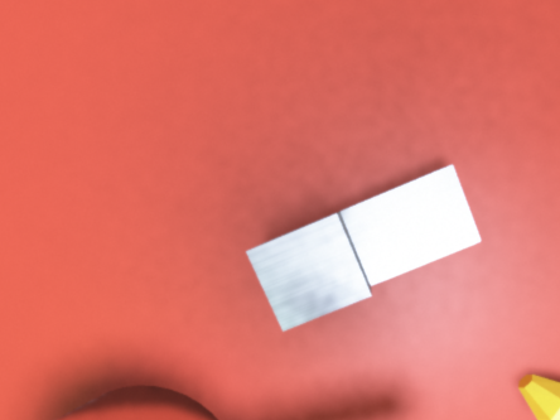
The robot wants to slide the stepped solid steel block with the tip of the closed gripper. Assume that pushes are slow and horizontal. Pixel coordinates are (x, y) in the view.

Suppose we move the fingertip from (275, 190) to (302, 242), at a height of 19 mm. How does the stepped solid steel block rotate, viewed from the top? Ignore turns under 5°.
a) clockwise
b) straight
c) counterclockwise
c
